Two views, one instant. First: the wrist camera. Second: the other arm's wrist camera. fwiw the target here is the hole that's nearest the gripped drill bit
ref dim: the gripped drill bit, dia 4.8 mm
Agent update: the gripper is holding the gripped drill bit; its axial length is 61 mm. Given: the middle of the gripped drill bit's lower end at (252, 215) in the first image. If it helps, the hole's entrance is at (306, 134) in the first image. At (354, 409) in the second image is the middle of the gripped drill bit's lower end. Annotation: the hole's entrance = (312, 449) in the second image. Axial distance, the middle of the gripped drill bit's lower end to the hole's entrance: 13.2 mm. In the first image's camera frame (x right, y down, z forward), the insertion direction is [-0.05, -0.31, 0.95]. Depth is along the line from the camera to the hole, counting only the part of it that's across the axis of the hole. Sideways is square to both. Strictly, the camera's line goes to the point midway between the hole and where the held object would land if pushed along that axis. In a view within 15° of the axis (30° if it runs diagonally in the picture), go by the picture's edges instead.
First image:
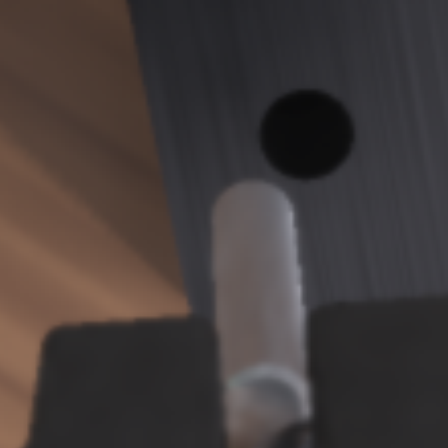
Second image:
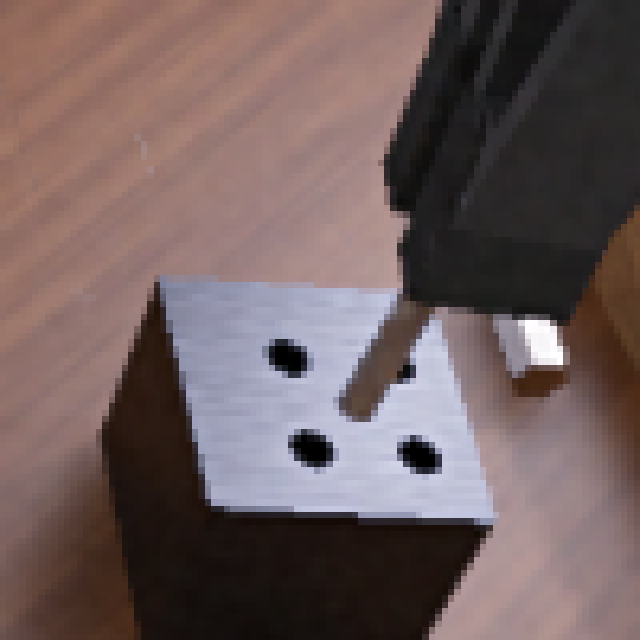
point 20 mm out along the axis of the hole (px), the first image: (329, 233)
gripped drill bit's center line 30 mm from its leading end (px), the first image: (268, 433)
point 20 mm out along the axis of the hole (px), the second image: (361, 345)
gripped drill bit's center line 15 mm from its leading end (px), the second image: (400, 331)
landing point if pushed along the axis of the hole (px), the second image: (321, 476)
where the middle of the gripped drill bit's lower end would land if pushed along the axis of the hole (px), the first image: (242, 151)
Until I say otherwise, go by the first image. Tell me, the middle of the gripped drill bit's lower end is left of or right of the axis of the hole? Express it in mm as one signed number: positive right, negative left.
-4.2
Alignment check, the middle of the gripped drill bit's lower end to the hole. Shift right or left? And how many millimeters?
right, 4.2 mm
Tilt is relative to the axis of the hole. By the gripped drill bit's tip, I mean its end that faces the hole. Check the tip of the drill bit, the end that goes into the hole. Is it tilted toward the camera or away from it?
Toward the camera
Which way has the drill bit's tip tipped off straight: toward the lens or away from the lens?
Toward the lens, by 3°.
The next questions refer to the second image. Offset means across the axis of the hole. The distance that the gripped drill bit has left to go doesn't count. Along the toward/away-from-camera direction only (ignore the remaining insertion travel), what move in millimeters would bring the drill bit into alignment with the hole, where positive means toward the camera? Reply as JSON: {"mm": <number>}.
{"mm": -3.4}
